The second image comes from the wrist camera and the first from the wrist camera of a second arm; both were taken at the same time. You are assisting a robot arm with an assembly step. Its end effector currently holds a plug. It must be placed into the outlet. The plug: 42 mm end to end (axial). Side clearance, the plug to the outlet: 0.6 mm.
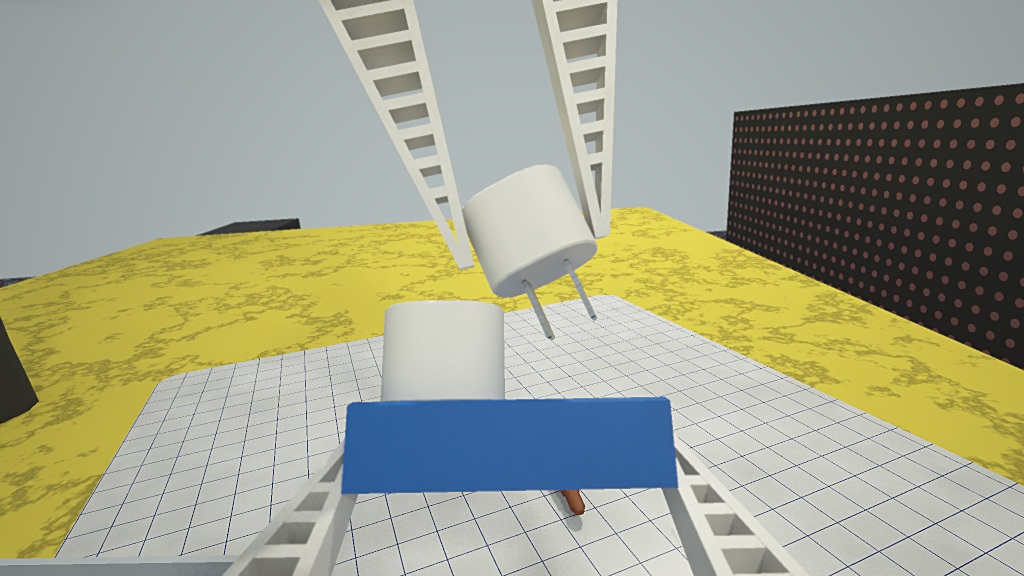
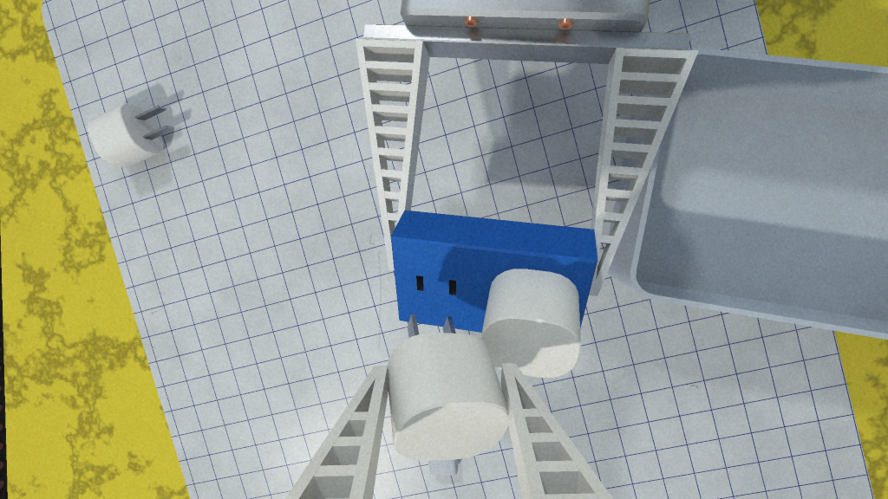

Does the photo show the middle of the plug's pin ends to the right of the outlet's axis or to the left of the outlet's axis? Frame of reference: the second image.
Right
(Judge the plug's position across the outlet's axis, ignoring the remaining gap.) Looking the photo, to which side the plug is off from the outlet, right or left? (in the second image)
Right
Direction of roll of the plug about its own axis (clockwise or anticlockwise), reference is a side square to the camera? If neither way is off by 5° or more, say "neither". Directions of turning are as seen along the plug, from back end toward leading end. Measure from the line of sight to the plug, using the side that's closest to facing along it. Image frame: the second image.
Clockwise
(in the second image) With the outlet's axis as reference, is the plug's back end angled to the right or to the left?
Right
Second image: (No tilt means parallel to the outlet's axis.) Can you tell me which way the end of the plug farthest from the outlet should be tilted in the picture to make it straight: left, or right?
Left
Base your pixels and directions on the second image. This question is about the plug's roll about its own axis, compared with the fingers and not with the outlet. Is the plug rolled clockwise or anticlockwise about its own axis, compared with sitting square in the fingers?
Clockwise
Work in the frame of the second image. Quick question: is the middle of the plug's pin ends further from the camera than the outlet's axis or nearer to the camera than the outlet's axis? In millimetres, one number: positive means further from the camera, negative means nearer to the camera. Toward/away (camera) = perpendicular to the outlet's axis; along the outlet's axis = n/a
-1
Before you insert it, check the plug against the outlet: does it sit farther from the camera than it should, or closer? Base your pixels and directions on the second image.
Closer
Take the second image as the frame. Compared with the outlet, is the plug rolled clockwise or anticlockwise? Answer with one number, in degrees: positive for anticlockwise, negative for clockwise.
-16
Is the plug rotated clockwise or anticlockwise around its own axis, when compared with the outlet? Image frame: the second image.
Clockwise
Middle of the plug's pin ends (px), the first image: [573, 328]
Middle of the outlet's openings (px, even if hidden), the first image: [583, 402]
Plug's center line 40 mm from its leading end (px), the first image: [514, 203]
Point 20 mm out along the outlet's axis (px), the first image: [579, 326]
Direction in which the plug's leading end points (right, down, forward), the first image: [0.39, 0.88, -0.26]
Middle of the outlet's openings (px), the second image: [436, 285]
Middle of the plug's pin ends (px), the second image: [429, 321]
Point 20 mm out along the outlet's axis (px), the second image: [423, 323]
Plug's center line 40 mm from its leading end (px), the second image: [451, 427]
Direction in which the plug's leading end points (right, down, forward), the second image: [-0.18, -0.60, 0.78]
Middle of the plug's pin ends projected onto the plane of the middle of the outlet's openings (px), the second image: [440, 284]
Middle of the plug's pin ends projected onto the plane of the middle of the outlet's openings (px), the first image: [576, 402]
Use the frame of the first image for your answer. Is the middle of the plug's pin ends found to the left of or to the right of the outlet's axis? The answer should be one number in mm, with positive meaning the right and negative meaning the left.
-2
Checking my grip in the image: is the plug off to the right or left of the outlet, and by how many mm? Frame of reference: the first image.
Left, 2 mm
